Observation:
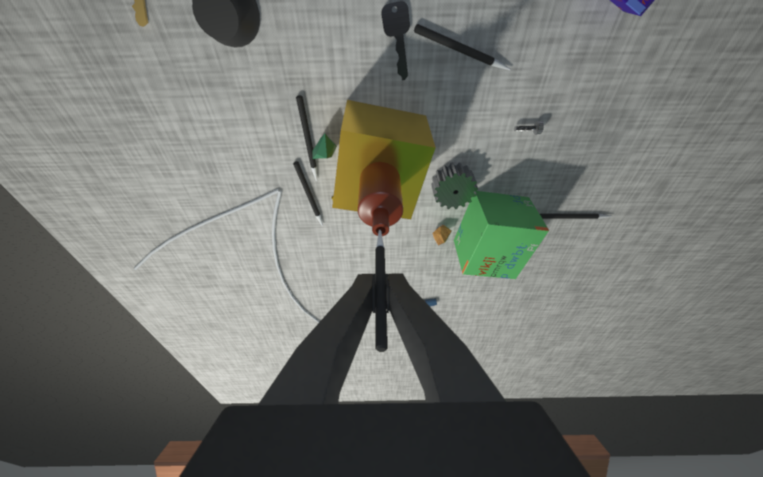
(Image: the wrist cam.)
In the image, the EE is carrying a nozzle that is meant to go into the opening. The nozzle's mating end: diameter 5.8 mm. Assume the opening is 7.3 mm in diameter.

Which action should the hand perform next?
Move the nozzle 0.6 mm right. Then slide it straight in.
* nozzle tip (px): (379, 230)
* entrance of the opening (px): (380, 230)
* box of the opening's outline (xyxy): [375, 226, 385, 234]
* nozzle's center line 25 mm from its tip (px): (380, 256)
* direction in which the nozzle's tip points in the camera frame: [-0.01, -0.68, 0.73]
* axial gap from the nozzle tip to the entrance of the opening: 0.2 mm
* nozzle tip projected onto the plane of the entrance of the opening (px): (379, 230)
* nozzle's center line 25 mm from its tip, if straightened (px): (380, 256)
